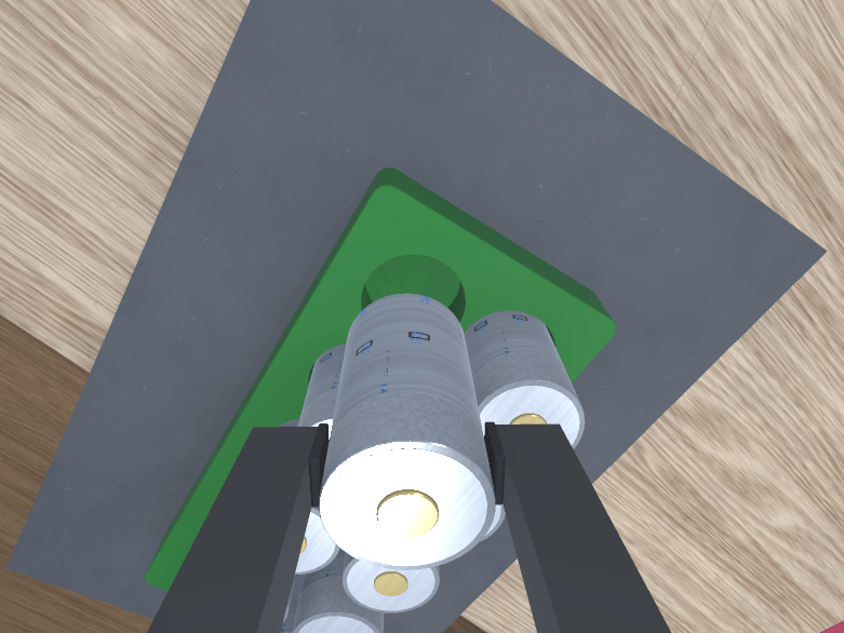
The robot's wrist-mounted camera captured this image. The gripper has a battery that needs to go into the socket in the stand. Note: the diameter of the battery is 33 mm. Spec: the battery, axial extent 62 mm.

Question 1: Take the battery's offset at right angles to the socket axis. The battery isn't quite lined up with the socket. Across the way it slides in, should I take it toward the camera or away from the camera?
away

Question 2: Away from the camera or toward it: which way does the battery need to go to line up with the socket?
away

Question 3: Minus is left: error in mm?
-2.3 mm

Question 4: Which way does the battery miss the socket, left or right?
left

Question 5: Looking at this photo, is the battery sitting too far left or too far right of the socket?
It's sitting too far left.
